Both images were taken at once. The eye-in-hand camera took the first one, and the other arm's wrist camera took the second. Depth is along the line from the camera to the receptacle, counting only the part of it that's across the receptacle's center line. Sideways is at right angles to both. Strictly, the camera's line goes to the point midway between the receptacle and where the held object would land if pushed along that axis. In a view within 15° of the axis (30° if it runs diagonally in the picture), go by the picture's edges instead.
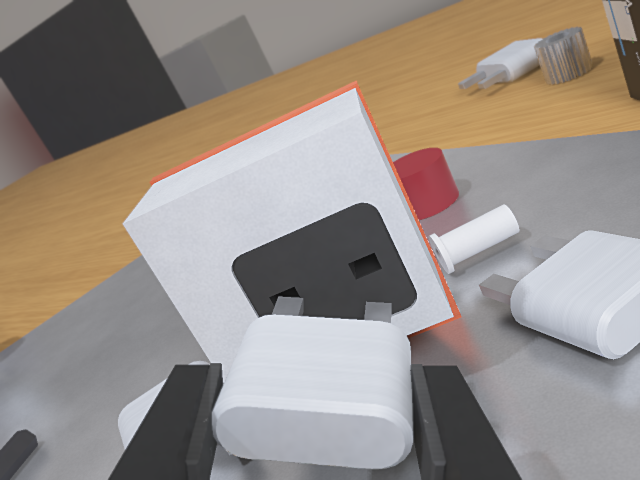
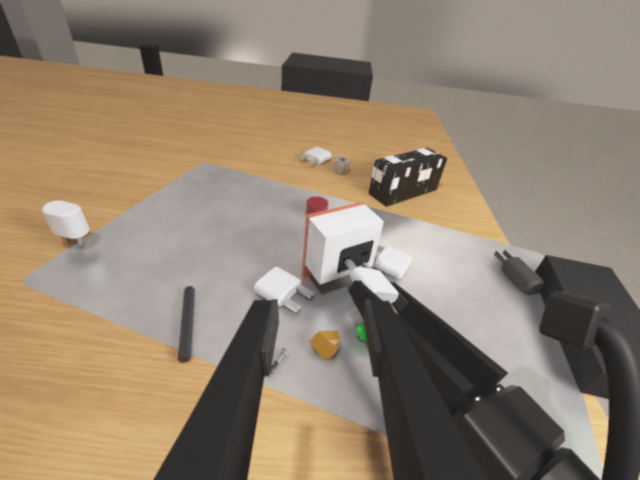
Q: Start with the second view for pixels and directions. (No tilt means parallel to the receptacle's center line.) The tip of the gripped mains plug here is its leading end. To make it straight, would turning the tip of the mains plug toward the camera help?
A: Yes
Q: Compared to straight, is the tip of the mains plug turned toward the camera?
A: No
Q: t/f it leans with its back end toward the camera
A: true
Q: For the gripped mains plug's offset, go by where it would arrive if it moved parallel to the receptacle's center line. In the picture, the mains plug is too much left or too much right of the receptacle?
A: Too much left
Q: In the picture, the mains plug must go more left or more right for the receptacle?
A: More right
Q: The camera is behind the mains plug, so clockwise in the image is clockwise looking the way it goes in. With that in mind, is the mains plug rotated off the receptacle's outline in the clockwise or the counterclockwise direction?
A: It's rotated off in the clockwise direction.
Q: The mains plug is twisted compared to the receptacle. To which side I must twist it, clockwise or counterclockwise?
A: Counterclockwise
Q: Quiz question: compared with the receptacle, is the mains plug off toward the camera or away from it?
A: Away from it
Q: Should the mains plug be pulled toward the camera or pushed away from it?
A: pulled
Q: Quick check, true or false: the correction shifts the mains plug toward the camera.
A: True
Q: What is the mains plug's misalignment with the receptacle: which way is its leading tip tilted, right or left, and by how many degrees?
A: Right, 2.5 degrees
